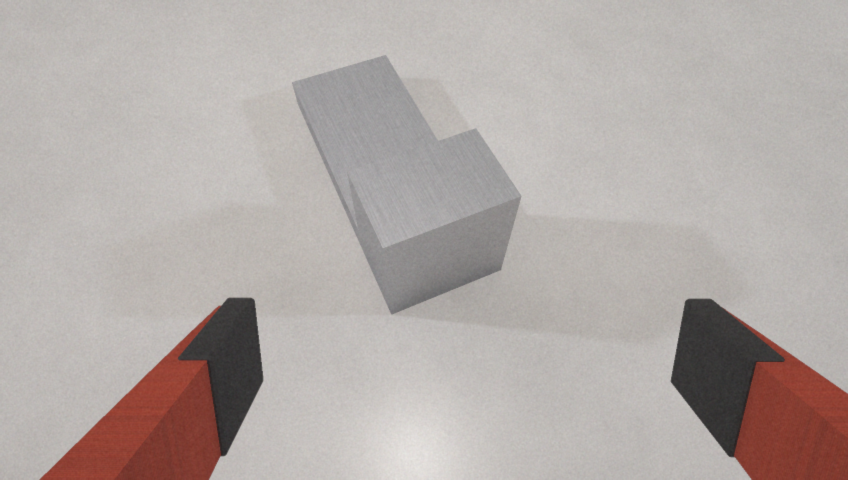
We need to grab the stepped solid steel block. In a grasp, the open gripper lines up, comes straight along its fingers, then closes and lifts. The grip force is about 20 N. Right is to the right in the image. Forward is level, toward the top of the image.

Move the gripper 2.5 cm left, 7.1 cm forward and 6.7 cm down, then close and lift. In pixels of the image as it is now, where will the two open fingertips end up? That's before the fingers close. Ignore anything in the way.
[272, 228] and [498, 229]

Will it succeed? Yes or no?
No
